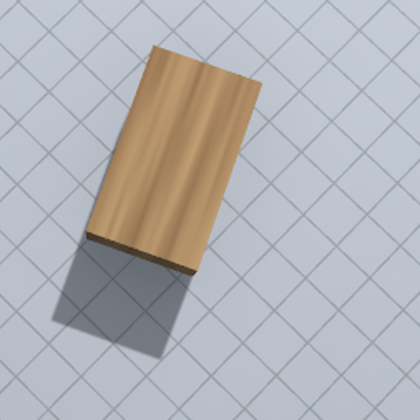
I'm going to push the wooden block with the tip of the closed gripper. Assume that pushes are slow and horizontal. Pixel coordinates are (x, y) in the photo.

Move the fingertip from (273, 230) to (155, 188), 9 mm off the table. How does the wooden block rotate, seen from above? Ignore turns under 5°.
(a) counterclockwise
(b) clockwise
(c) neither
b
